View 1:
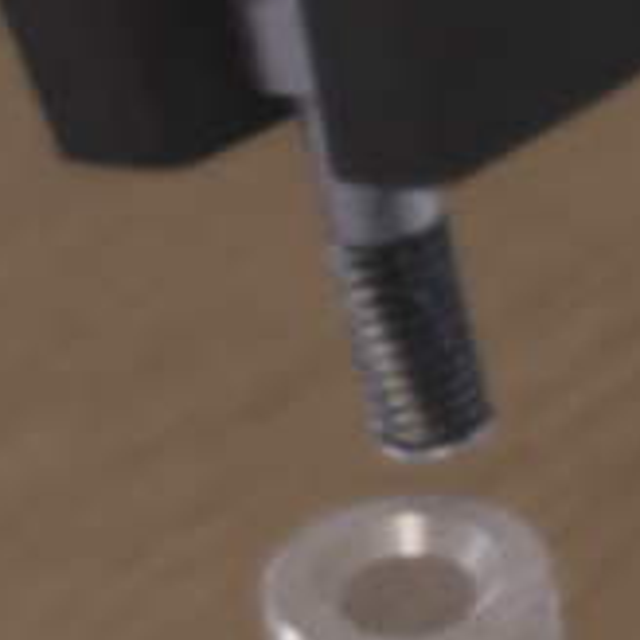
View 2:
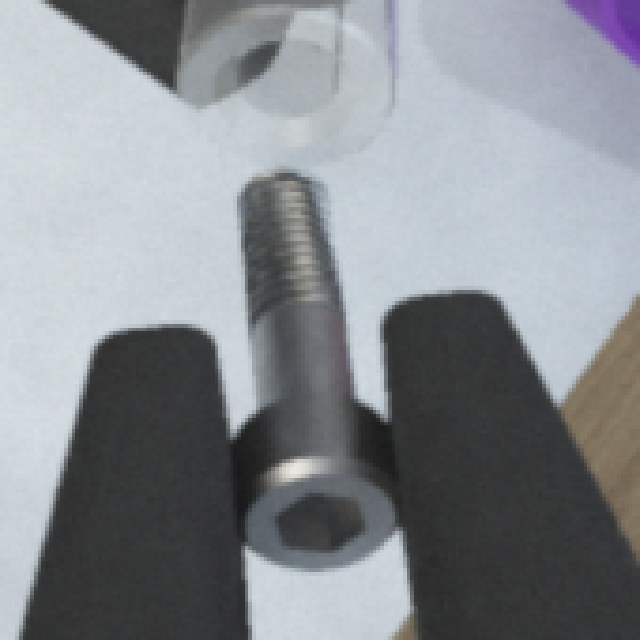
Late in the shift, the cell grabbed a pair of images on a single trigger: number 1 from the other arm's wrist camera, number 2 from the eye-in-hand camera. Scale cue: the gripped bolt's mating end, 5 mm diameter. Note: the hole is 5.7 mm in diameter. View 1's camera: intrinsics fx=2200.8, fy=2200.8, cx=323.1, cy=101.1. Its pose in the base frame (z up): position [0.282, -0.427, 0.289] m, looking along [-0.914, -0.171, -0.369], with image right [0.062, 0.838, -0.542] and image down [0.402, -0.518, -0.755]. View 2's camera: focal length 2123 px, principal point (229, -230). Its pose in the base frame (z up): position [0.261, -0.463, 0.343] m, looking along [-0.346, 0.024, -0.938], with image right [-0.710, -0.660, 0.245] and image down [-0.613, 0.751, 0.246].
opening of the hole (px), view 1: (406, 572)
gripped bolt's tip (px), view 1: (436, 431)
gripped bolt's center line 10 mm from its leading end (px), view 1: (382, 210)
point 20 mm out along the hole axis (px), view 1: (354, 129)
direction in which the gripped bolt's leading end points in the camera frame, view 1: [0.23, 0.91, 0.33]
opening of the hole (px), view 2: (285, 93)
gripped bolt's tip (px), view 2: (282, 199)
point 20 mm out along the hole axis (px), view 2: (263, 384)
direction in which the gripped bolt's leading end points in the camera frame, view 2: [-0.06, -0.53, 0.84]
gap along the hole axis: 5.1 mm
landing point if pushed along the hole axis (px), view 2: (287, 132)
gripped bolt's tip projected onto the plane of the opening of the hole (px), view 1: (448, 536)
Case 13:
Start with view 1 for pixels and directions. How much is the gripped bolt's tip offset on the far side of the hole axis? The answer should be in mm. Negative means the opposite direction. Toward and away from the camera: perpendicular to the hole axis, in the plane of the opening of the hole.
2.2
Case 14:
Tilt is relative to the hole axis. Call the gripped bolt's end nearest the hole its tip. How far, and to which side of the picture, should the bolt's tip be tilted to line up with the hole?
7° to the left
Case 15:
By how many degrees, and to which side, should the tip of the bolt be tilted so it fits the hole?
7° to the left
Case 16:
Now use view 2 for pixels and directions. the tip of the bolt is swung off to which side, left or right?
left
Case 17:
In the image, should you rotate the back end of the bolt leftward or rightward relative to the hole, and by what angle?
Leftward, 8°
